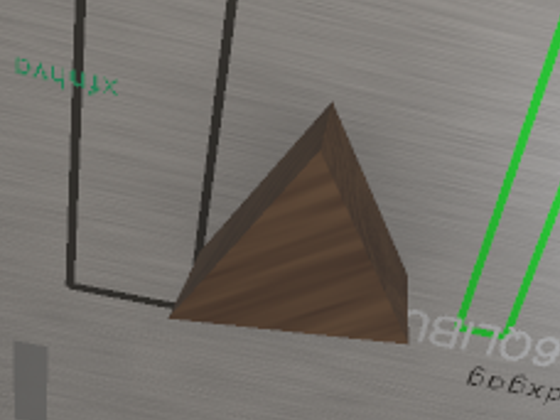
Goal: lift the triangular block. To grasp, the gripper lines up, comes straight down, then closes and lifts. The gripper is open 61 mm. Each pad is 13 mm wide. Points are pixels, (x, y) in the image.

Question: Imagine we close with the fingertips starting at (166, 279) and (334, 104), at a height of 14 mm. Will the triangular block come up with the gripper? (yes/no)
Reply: yes
